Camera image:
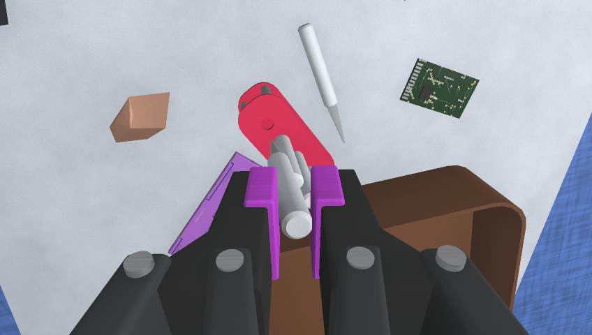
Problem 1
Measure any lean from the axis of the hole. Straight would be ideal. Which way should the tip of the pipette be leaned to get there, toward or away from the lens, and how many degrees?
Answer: Toward the lens, 4°

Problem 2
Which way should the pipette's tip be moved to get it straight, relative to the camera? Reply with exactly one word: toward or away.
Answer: toward

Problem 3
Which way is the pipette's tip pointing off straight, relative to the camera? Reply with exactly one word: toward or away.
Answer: away

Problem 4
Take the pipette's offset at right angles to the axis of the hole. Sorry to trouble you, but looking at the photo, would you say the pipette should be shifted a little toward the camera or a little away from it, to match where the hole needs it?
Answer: away
